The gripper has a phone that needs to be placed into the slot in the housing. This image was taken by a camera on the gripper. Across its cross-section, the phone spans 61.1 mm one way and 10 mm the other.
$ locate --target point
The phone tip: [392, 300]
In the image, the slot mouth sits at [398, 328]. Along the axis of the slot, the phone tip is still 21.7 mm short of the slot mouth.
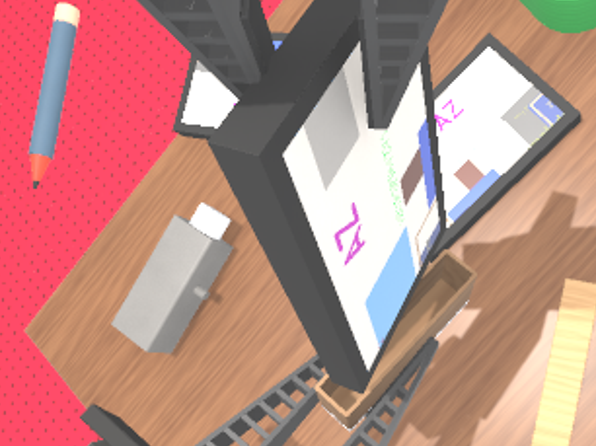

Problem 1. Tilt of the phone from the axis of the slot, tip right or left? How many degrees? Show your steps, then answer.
Tip at [392, 300]
50 mm back along its center line: [364, 193]
If it were straight, that would be at [396, 223]
The difference has a component of 34.3 px left
At about 4.29 px/mm, that's 34.3 / 4.29 = 8.0 mm
Its tail end leans asin(8.0 / 50) = 9° that way, so its tip points right
Answer: Right, 9°
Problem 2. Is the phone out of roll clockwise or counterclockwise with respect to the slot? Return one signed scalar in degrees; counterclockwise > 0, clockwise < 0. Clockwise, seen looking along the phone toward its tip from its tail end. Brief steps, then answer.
Across its tip, its midline runs from [378, 295] to [408, 305]
Matched to the slot, that would run from [380, 291] to [405, 309]
So it's rolled about 17° counterclockwise
Answer: 17
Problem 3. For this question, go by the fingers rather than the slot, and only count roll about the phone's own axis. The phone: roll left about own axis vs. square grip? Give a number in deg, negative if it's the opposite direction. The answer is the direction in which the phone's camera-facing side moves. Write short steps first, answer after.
Across its tip, its midline runs from [378, 295] to [408, 305]
Square in the fingers, that would run from [376, 301] to [409, 299]
So it's rolled about 24° left
Answer: 24
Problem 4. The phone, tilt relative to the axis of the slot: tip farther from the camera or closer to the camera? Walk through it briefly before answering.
Tip at [392, 300]
50 mm back along its center line: [364, 193]
If it were straight, that would be at [396, 223]
The difference has a component of 31.5 px farther from the camera
At about 3.8 px/mm, that's 31.5 / 3.8 = 8.3 mm
Its tail end leans asin(8.3 / 50) = 10° that way, so its tip points closer to the camera
Answer: Closer
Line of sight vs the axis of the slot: 18°
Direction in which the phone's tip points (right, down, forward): [0.14, 0.52, 0.84]
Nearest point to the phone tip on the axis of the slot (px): [400, 306]
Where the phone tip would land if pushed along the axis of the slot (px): [391, 323]
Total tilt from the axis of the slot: 13°
